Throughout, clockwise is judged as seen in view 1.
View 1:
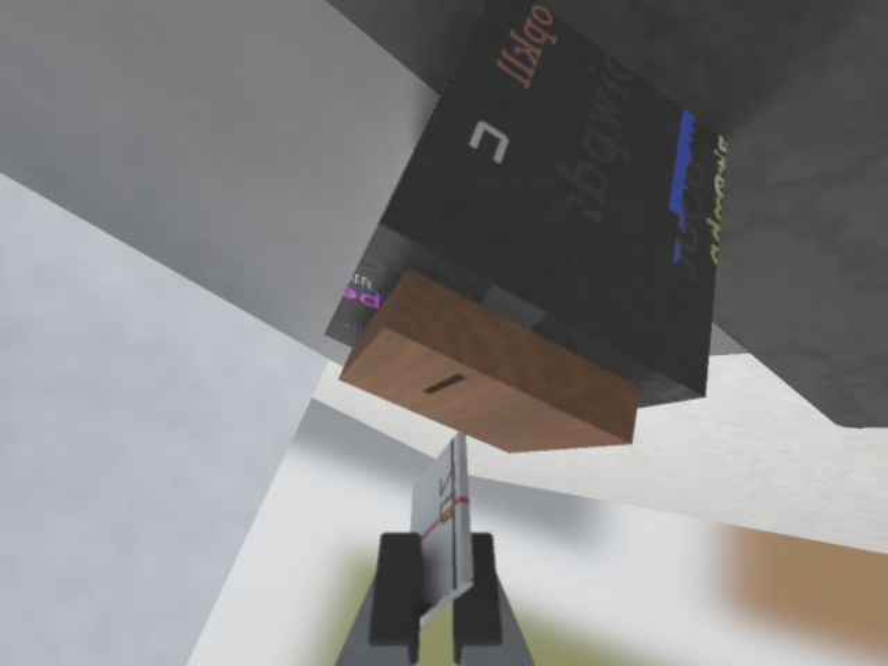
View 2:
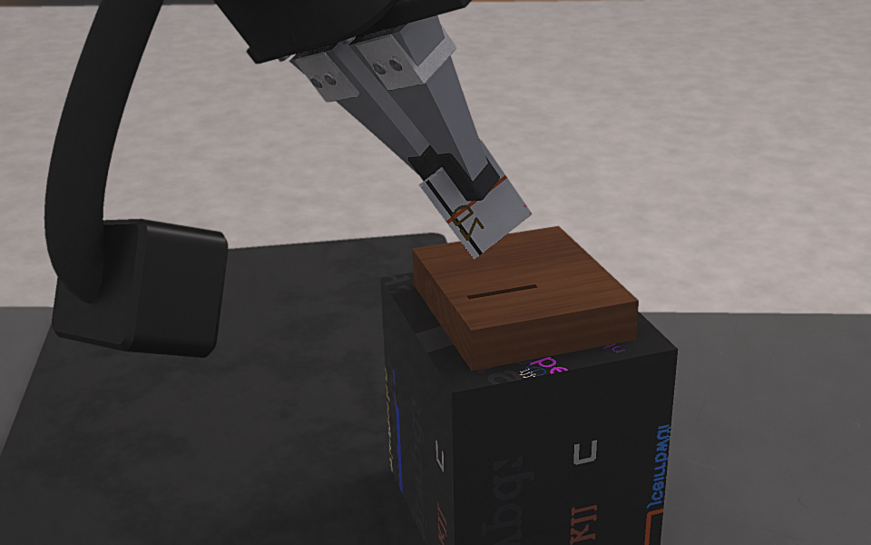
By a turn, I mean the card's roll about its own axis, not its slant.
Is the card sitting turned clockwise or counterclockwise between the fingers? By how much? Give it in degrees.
27° clockwise

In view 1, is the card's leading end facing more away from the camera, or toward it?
away
